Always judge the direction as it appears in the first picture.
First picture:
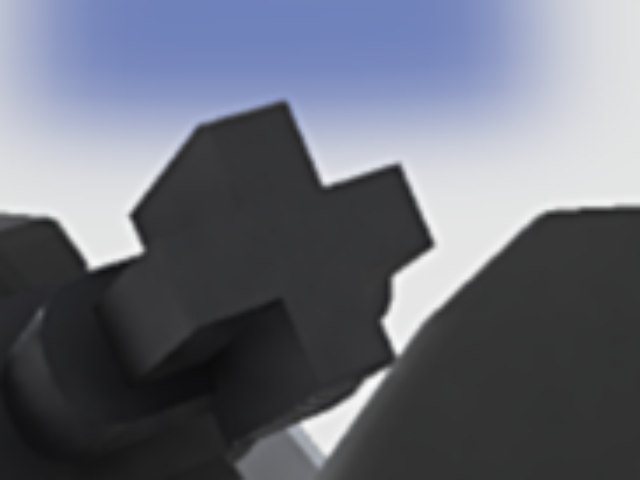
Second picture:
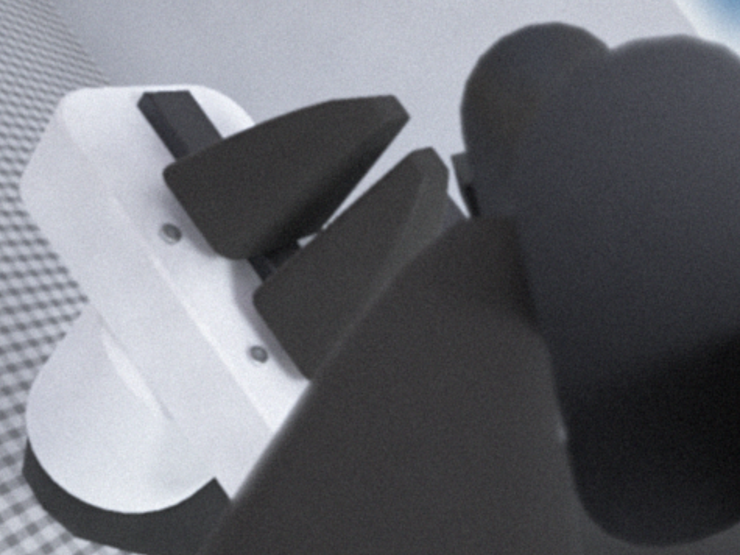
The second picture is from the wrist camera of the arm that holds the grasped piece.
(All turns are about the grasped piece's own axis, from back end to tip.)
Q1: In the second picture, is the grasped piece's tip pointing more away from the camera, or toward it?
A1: Away
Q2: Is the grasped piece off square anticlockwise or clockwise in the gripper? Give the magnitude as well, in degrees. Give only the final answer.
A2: Clockwise, 11°
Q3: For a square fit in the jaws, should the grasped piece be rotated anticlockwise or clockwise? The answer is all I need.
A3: Anticlockwise
